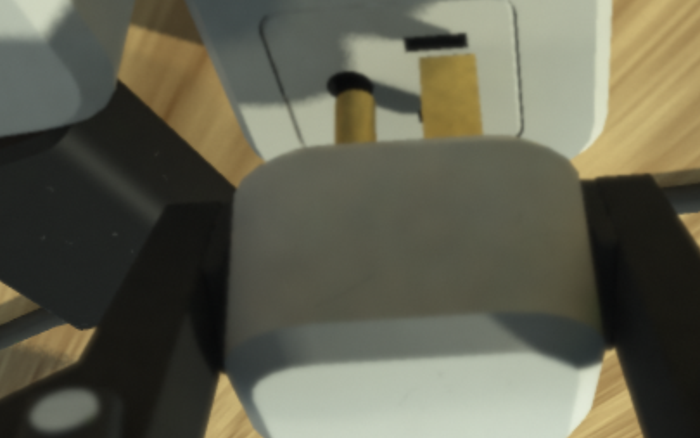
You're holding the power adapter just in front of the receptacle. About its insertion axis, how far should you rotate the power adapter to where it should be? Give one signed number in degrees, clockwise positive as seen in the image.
-5°
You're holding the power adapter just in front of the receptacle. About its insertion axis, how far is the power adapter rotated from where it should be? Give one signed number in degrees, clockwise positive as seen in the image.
+5°
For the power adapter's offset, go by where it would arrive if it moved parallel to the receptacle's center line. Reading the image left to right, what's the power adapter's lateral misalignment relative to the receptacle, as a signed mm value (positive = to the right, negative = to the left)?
+0.8 mm
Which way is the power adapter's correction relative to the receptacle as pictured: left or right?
Left
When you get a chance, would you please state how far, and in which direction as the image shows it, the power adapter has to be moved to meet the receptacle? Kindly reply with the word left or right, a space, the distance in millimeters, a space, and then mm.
left 0.8 mm
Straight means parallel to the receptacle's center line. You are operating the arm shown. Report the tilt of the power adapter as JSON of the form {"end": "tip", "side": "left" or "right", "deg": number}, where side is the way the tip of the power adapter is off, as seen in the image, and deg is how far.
{"end": "tip", "side": "left", "deg": 3}
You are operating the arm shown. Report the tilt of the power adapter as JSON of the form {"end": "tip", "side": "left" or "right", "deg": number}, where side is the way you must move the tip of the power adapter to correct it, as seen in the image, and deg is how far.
{"end": "tip", "side": "right", "deg": 3}
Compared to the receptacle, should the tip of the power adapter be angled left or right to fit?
Right.
